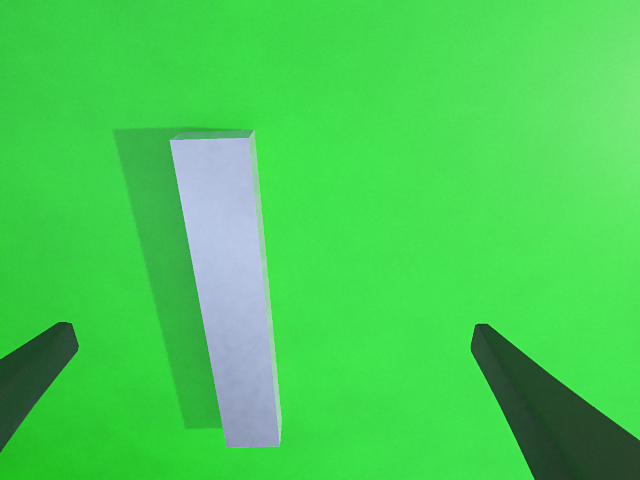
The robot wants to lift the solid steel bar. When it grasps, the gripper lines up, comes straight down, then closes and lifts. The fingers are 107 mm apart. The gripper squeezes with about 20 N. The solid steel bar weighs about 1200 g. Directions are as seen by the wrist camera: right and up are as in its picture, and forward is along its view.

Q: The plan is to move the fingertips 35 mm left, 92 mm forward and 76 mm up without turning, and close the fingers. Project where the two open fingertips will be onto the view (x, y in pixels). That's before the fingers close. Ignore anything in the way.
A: (117, 138) and (333, 140)

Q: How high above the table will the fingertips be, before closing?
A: 6 mm

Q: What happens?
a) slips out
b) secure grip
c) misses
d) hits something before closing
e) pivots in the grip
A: e
